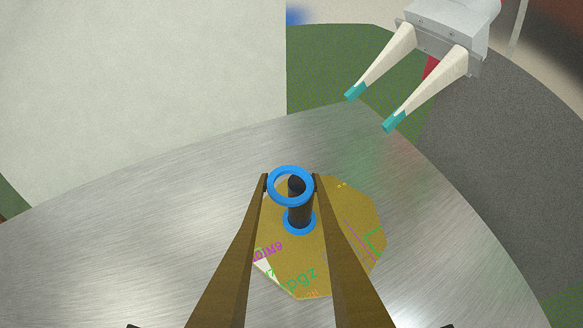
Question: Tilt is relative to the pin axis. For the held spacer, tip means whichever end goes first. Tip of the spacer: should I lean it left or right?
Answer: Right.
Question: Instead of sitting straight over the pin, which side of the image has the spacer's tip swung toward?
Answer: Left
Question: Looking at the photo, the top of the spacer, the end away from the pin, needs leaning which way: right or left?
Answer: left
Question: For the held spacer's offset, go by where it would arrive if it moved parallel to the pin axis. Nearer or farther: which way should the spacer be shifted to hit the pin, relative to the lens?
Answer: Farther
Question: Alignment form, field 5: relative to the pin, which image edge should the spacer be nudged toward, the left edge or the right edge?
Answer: Right edge
